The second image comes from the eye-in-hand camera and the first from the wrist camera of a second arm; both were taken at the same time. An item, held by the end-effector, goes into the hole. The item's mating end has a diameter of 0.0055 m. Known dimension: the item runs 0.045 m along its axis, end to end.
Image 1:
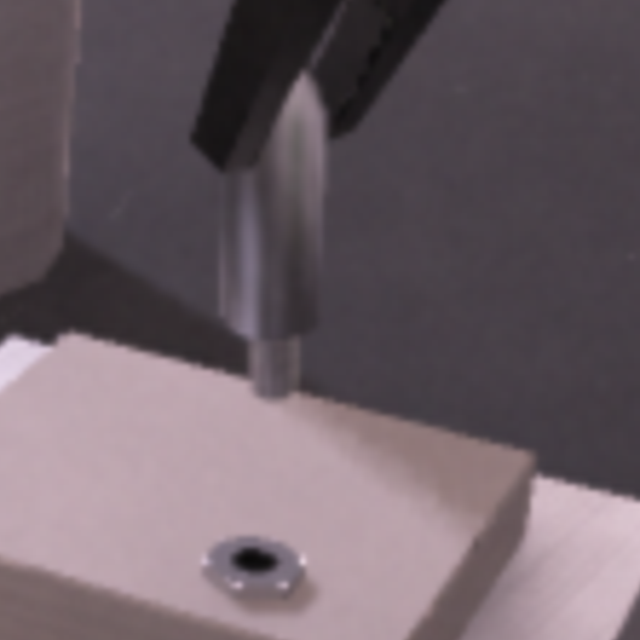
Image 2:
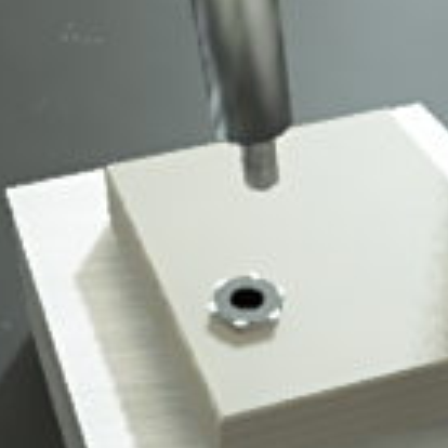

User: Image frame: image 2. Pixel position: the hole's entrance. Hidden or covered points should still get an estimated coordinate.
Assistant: (247, 299)
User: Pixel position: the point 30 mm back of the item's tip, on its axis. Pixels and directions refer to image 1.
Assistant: (272, 171)
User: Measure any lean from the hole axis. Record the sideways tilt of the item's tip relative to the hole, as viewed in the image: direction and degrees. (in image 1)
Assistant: Right, 4.8°
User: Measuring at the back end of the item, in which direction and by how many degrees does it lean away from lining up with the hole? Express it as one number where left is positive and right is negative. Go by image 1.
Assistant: +4.8°
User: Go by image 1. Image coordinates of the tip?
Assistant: (273, 393)
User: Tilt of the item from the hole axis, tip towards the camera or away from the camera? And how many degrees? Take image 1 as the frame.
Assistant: Away, 6.1 deg
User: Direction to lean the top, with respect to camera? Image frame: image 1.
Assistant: Away from the camera.
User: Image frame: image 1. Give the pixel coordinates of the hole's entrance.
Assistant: (254, 561)
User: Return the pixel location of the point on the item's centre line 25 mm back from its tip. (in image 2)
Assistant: (240, 37)
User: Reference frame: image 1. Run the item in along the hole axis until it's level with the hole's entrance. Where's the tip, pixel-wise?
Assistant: (258, 549)
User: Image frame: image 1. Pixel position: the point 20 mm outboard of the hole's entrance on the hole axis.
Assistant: (268, 418)
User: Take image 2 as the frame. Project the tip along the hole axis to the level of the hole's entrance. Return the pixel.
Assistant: (261, 292)
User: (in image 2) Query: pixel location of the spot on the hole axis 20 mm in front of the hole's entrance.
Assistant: (247, 200)
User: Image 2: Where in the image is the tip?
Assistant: (262, 184)
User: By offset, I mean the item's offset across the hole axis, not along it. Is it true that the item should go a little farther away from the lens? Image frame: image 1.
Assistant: No
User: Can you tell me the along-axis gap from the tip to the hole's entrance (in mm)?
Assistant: 22.0 mm
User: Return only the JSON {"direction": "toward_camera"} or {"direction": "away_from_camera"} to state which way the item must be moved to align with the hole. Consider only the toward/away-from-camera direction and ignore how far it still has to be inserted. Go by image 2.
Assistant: {"direction": "toward_camera"}
